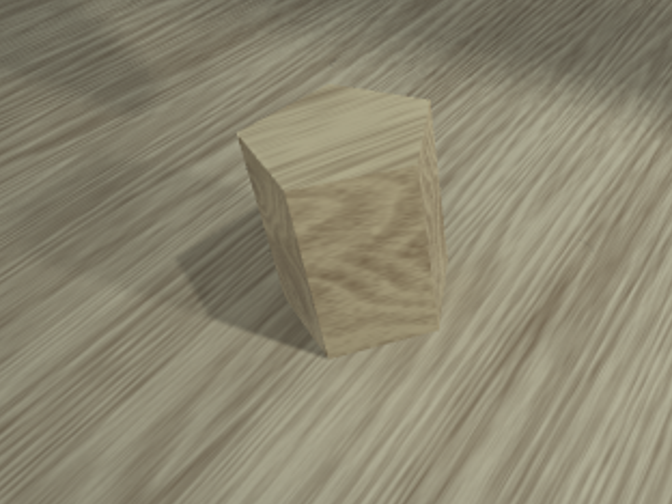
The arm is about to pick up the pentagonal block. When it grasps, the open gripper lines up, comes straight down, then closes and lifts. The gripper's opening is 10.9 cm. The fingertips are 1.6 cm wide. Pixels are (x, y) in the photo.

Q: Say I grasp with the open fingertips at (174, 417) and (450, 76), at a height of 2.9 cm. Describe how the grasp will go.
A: It's held firmly, and lifts cleanly.
